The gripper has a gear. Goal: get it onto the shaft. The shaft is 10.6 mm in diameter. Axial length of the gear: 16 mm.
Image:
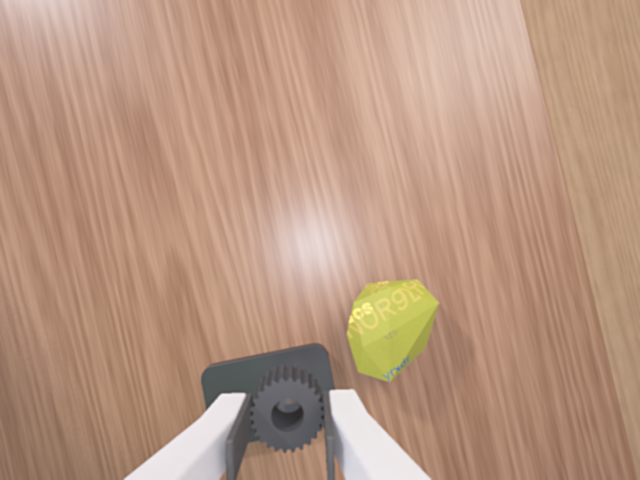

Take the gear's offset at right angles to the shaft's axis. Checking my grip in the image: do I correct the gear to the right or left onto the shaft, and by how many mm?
Right, 1.6 mm
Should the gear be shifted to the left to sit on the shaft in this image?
No
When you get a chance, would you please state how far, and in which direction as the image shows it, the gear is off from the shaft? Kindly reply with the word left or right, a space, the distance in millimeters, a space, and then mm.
left 1.6 mm
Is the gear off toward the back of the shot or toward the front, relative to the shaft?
Toward the front
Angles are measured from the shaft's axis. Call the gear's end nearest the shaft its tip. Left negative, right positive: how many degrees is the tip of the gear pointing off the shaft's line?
-2°
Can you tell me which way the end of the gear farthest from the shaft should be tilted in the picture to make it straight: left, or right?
Left
